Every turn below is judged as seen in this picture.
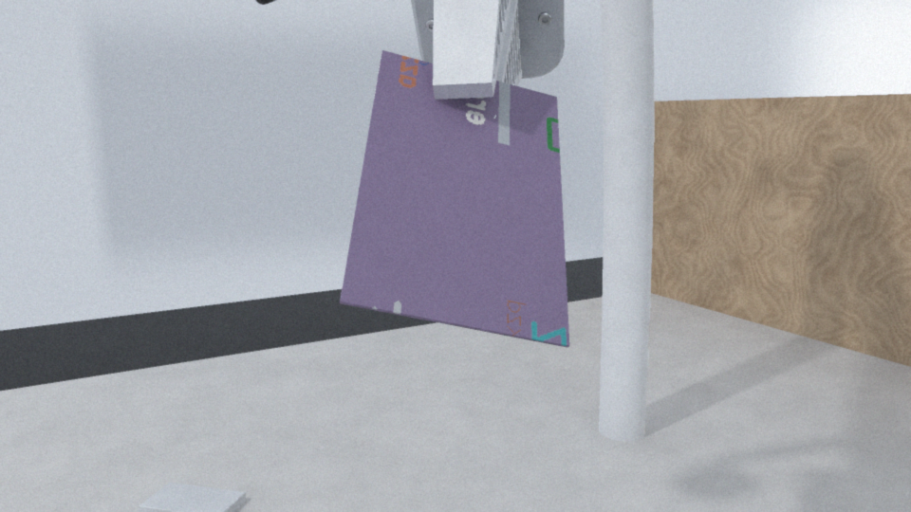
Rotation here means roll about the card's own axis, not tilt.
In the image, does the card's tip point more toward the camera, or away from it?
toward

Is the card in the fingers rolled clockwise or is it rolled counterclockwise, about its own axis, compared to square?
clockwise
